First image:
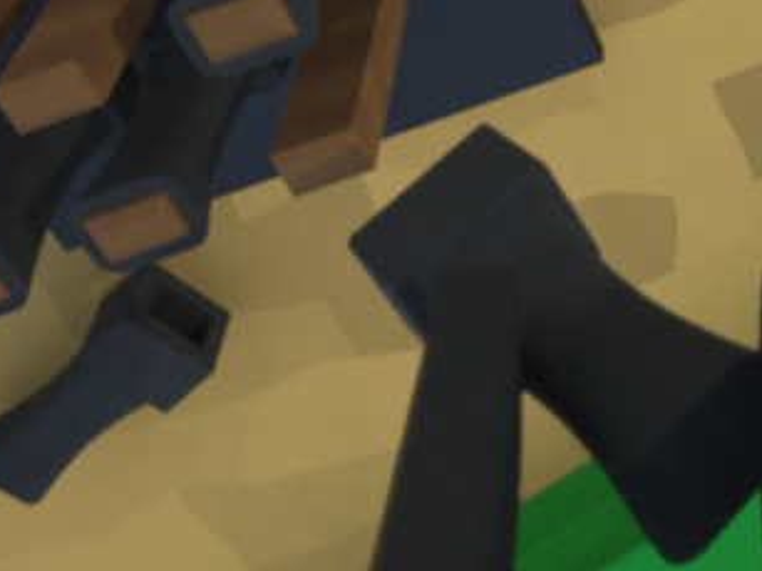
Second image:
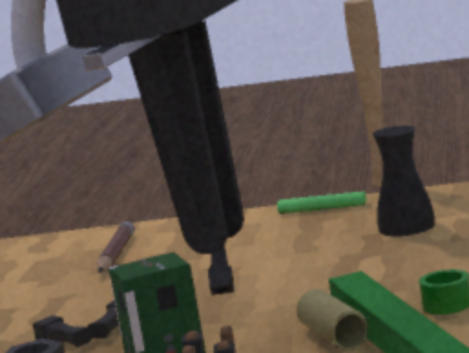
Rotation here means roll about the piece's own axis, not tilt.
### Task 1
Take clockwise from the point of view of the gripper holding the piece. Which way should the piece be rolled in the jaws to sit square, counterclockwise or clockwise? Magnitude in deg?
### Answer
30° clockwise
